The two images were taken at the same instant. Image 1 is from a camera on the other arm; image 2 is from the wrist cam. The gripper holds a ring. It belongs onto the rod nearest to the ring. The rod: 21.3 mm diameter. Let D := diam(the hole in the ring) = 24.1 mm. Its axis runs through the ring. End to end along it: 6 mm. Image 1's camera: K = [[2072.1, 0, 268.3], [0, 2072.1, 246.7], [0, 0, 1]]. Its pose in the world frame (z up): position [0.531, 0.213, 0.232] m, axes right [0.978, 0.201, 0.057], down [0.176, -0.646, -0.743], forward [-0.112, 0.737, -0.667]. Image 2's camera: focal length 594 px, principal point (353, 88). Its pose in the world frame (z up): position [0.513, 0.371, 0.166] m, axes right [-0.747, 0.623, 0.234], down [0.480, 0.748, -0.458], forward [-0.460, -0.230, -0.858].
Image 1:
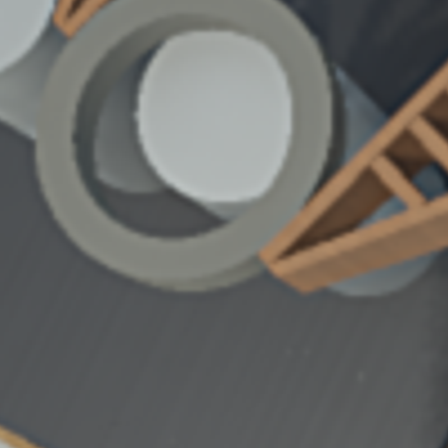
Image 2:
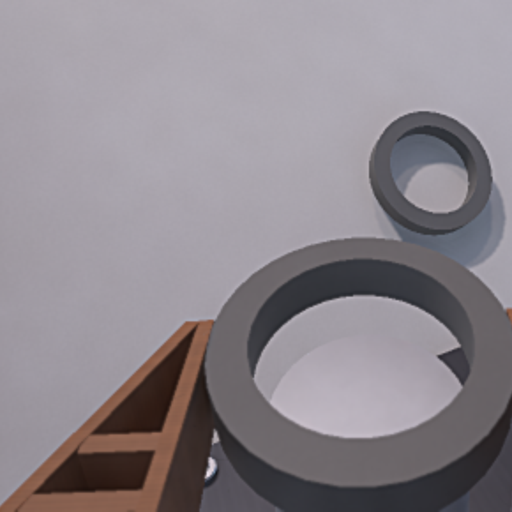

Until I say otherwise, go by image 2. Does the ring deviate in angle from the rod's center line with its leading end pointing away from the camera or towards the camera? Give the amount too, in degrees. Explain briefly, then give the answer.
If it were straight, the ring would be seen about 41° from end-on
It's seen about 41° from end-on
Its rear end leans 41 - 41 = 0°
So: 0 degrees
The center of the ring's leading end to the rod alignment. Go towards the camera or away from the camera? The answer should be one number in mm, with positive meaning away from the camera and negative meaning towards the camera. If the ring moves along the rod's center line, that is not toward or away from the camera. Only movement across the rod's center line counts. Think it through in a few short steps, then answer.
Image 2: leading end at (362, 373), rod at (368, 414)
Image 1: leading end at (199, 139), rod at (231, 103)
Let g be the gap along the axis, d the offset away from image 2's camera, and s the offset to the right in image 2
s ≈ -0.6 mm
In image 2 it looks 4.0 mm out along the axis: 0.61 g + 0.79 d + 0.01 s = 4.0
In image 1 it looks 5.0 mm across the axis (down is positive): 0.99 d - 0.14 s = 5.0
Solving: g = 0.1 mm, d = 5.0 mm
So: -5.0
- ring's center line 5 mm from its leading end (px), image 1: (183, 127)
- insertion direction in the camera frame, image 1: [0.31, 0.20, 0.93]
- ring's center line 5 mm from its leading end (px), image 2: (360, 339)
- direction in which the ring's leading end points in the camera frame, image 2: [0.03, 0.92, 0.40]
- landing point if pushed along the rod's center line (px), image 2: (362, 374)
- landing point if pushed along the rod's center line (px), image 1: (200, 140)
